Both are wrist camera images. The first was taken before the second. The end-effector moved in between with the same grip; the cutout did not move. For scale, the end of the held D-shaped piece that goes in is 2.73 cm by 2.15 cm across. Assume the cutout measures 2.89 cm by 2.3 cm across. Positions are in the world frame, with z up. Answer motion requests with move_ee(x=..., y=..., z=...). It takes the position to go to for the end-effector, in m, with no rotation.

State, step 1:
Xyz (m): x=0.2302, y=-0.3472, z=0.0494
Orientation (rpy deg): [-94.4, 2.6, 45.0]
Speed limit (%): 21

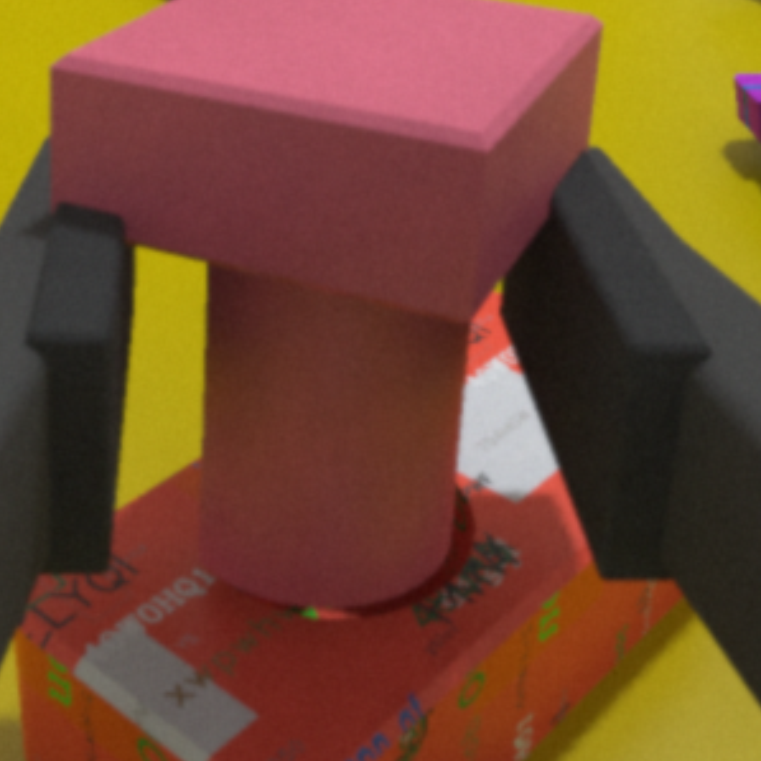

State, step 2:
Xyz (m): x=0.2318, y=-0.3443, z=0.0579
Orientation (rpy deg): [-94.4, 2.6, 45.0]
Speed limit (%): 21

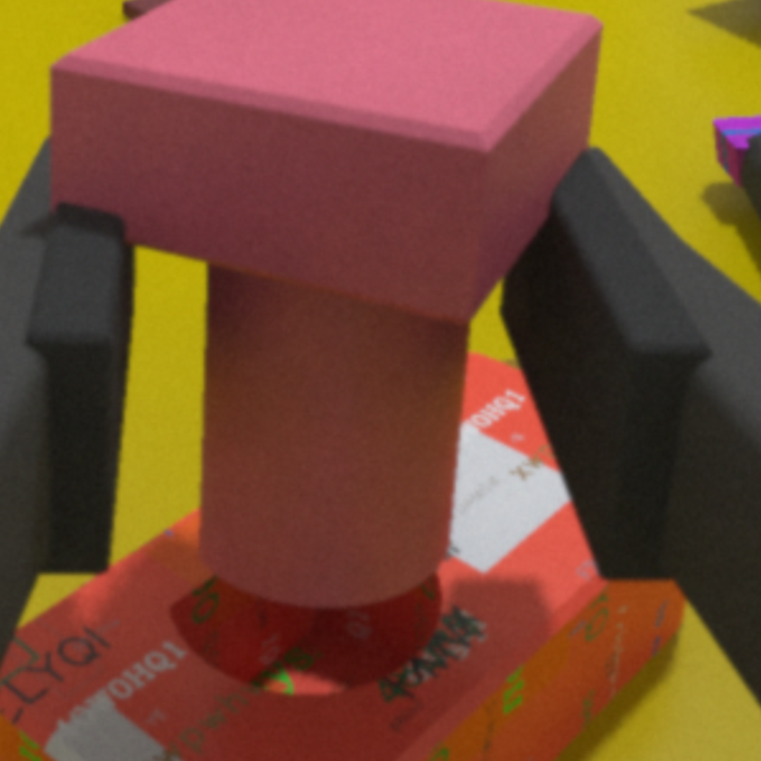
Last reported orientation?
[-94.4, 2.6, 45.0]
